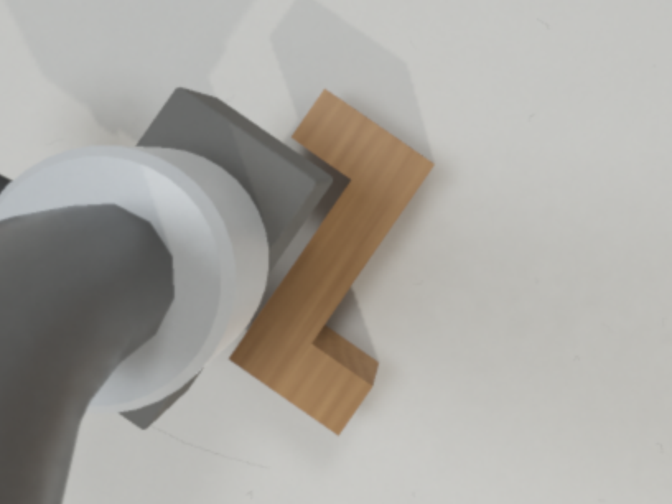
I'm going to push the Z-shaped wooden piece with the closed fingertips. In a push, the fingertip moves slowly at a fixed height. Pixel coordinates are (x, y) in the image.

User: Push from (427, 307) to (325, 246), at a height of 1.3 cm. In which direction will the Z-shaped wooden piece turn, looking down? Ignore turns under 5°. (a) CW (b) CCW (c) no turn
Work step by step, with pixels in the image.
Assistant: In the image, it goes mostly left.
The center of mass is at (337, 255).
The push's line passes through the center of mass.
Pushing left, through the center of mass, slides it with almost no turn.
Answer: c
